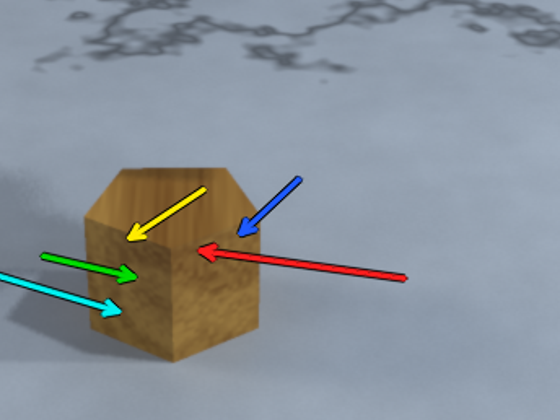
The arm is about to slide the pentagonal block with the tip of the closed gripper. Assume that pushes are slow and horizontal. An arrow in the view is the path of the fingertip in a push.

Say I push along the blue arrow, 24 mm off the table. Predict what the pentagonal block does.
It slides, and turns clockwise by about 25° (seen from above).
